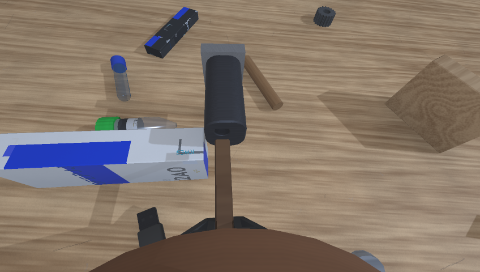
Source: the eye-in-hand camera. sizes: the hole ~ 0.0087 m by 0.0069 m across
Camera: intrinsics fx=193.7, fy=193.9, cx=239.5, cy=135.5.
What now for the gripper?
It's lined up and straight, so slide it straight in.

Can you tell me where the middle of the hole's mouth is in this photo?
x=222, y=131

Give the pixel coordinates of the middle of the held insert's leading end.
x=222, y=141

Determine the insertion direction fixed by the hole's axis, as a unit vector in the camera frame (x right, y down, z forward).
[-0.07, -0.87, 0.48]

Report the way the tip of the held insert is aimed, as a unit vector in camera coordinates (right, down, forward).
[-0.07, -0.87, 0.49]

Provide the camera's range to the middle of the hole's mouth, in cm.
10.8 cm

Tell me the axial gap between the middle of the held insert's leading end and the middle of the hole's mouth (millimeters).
6.0 mm

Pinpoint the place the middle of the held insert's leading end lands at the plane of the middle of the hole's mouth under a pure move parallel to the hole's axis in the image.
x=222, y=131

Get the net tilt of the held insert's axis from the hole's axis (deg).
0 deg
